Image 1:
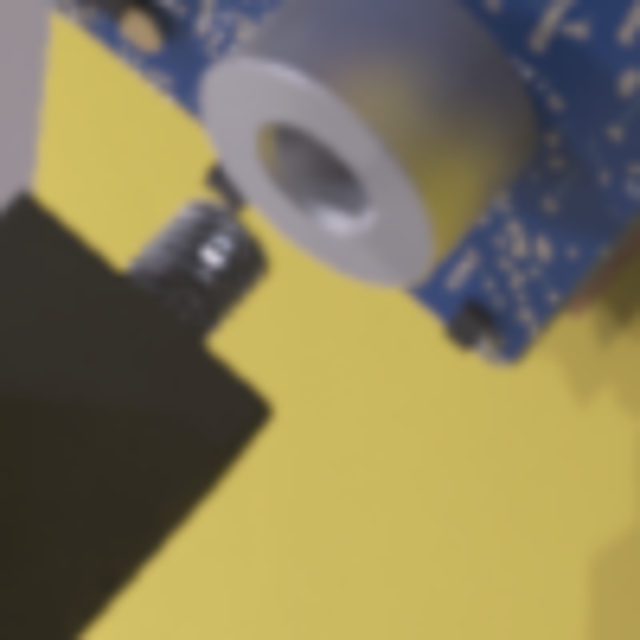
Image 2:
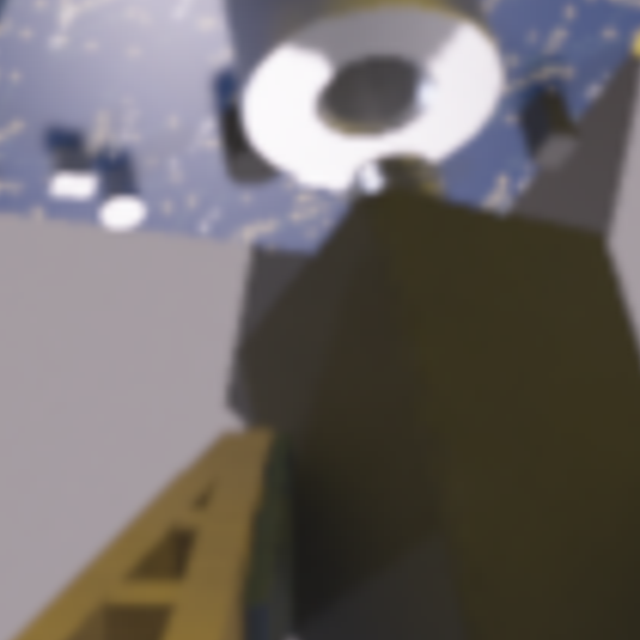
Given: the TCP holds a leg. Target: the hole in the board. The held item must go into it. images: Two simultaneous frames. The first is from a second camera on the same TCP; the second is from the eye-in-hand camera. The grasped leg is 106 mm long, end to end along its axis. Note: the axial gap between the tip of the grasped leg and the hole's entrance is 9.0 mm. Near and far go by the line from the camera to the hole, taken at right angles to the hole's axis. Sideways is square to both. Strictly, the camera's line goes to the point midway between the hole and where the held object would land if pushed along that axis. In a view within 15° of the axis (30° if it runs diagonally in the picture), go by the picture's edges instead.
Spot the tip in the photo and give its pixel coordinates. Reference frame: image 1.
[231, 236]
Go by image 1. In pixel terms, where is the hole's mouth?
[313, 179]
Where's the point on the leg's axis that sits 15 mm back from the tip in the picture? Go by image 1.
[118, 354]
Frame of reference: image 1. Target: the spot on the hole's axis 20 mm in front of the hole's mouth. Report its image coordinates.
[166, 332]
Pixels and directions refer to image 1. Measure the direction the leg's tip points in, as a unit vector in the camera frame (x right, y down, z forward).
[0.63, -0.73, 0.27]
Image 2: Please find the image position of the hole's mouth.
[374, 98]
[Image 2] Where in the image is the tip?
[392, 179]
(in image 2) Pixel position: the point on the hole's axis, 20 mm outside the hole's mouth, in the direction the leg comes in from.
[415, 255]
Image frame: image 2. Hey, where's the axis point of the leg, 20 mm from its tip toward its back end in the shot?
[434, 344]
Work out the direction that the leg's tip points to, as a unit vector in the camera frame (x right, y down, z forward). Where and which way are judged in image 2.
[-0.19, -0.86, 0.48]
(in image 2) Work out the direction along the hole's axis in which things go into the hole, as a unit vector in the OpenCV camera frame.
[-0.19, -0.86, 0.48]
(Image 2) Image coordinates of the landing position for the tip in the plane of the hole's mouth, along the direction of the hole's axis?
[374, 111]
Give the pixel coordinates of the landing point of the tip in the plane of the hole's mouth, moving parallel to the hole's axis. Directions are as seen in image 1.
[295, 170]
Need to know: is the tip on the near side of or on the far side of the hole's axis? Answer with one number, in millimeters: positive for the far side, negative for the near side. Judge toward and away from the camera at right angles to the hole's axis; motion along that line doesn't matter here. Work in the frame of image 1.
1.2
